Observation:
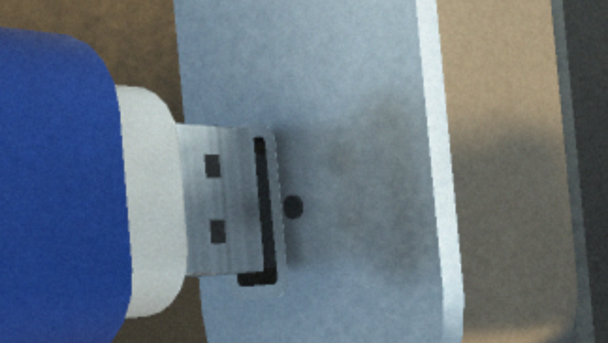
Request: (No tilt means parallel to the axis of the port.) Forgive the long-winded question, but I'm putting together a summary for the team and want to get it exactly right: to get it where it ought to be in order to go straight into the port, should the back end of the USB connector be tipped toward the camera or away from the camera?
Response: Away
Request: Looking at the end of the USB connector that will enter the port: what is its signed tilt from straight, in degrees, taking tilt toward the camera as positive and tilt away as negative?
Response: -9°
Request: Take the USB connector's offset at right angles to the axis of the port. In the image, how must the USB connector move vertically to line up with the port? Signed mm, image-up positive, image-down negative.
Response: -0.9 mm
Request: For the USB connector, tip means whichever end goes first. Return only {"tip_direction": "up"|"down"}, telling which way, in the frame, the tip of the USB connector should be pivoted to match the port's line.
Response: {"tip_direction": "up"}
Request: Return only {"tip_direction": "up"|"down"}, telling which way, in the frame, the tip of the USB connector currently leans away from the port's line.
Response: {"tip_direction": "down"}
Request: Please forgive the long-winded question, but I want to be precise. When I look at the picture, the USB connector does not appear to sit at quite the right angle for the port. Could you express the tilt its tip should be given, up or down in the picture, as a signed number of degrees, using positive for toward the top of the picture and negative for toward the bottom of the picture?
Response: +2°
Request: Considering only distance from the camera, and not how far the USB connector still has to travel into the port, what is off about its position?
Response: It is too close to the camera
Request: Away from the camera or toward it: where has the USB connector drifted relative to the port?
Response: Toward it
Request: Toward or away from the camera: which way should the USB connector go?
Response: Away from the camera
